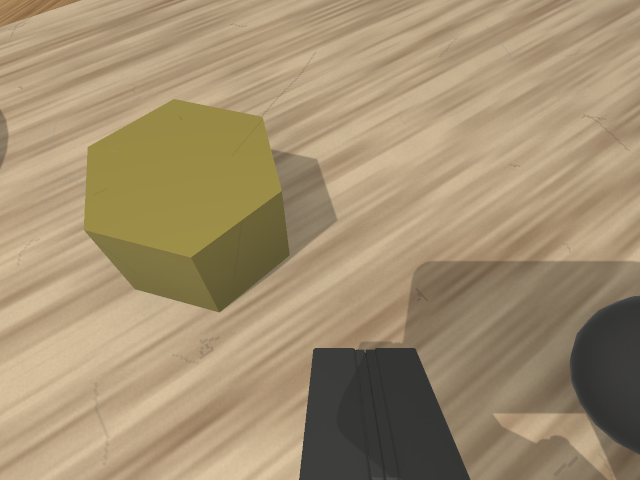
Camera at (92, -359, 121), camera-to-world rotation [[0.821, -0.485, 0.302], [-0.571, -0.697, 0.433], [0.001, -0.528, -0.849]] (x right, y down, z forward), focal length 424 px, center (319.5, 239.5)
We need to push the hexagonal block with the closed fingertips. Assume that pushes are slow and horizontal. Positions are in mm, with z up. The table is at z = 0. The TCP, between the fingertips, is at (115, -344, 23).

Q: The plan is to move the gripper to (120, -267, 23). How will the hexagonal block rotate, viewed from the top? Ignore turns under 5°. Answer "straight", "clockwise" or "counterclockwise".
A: counterclockwise

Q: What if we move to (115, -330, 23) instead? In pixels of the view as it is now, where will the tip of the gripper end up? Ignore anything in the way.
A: (329, 323)

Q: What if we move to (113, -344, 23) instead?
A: (358, 373)

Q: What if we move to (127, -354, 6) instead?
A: (419, 394)

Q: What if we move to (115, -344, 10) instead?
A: (359, 383)
